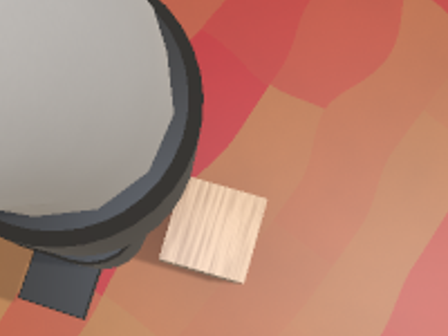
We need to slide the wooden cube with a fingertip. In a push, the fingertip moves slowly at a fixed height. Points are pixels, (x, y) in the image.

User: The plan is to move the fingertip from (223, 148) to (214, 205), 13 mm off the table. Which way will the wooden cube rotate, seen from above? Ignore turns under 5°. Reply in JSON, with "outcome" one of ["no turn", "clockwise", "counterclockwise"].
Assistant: {"outcome": "no turn"}
